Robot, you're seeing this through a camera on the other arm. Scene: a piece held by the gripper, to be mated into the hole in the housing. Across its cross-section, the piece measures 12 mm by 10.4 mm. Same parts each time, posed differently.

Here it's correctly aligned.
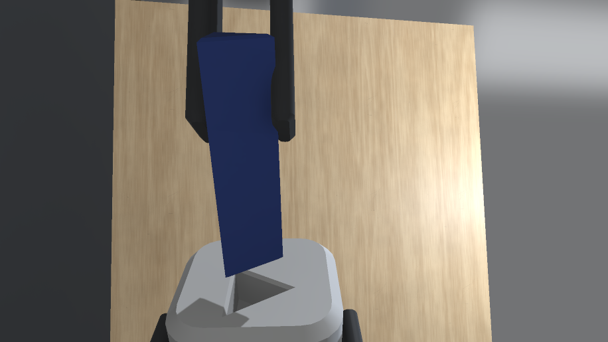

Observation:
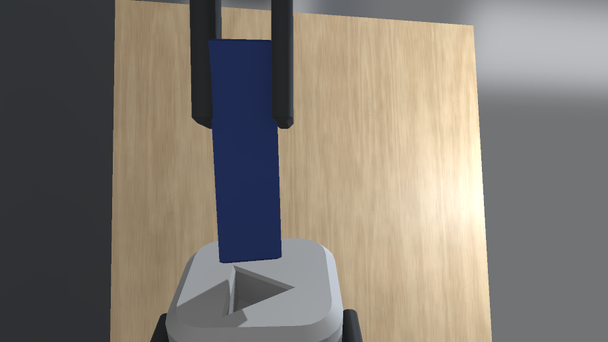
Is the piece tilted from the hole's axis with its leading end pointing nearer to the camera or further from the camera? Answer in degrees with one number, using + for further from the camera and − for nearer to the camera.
-18.0

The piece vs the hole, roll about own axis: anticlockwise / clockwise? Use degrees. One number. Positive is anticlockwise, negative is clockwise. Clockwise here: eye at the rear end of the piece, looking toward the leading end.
-19.5

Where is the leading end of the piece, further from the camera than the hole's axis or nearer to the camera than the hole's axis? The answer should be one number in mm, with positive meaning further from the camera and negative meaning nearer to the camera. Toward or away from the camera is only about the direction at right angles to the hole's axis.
1.8

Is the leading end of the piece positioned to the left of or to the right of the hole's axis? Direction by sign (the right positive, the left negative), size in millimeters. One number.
0.4

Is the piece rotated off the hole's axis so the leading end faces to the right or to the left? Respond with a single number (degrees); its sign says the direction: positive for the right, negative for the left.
-2.3

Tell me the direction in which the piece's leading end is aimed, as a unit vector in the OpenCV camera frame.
[0.02, 0.99, 0.15]

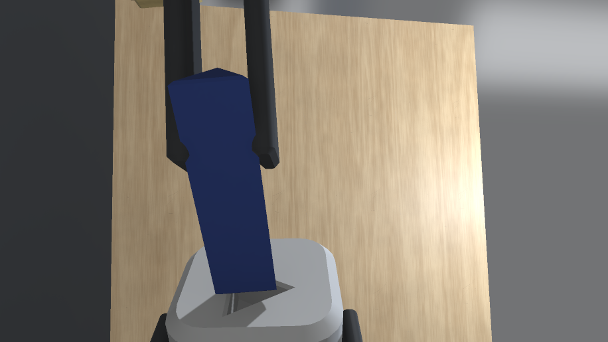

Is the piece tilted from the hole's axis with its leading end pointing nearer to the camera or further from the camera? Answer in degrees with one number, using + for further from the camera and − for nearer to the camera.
0.3

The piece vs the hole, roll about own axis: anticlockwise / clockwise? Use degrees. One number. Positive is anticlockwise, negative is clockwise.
-29.7

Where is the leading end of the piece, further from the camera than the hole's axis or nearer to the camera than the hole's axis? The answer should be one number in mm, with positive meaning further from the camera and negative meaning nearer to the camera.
0.0

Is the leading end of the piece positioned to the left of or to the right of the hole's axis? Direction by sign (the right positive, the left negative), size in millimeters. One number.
-0.4

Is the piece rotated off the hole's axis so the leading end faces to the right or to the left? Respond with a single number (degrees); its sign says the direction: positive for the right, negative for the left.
3.8

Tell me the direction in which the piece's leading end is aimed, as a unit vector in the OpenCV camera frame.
[0.08, 0.88, 0.46]

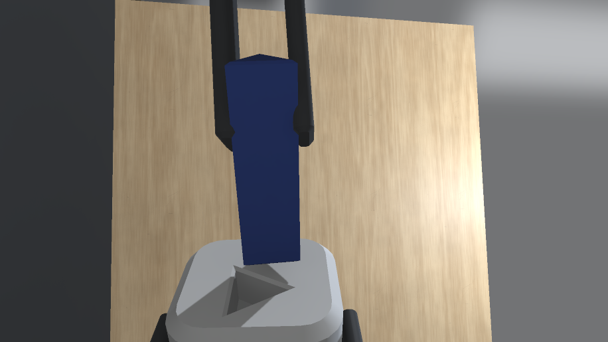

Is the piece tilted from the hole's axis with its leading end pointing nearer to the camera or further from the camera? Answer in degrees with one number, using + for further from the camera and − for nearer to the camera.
0.1

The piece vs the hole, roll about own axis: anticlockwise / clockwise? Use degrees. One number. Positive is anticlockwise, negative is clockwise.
-24.1

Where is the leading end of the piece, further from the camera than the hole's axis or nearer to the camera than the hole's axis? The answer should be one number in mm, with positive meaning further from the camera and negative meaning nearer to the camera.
7.1

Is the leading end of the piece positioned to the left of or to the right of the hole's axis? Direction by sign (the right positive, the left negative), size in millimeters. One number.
4.9

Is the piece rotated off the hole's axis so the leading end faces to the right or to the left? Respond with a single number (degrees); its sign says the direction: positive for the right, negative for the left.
0.0

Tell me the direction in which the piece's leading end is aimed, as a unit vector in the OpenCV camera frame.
[0.02, 0.89, 0.45]
